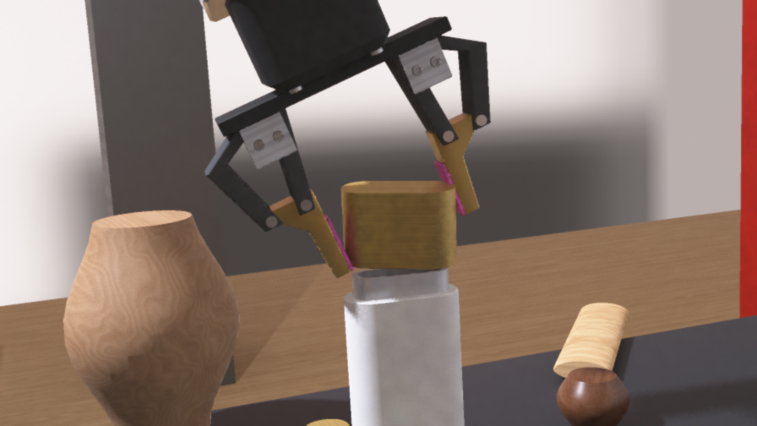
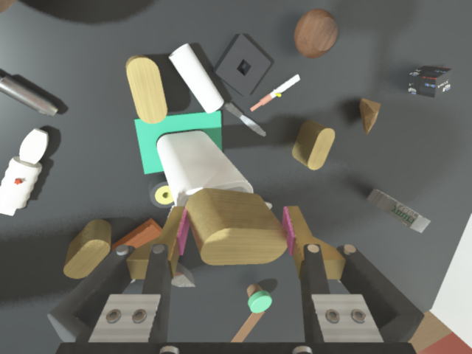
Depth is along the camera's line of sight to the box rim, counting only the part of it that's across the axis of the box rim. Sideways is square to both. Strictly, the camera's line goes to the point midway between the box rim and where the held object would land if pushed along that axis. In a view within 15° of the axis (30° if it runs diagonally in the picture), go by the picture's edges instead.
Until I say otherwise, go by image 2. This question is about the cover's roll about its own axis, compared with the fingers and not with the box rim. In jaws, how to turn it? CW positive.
-22°
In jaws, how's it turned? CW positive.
+22°
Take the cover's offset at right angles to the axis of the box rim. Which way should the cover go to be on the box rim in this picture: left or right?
left
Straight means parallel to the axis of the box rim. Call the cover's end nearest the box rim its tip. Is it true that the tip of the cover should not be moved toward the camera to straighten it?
Yes
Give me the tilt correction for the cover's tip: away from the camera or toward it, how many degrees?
Away from the camera, 5°
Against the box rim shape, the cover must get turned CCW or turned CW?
CCW
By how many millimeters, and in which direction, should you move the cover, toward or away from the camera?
3 mm away from the camera
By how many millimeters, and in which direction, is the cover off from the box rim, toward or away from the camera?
3 mm toward the camera
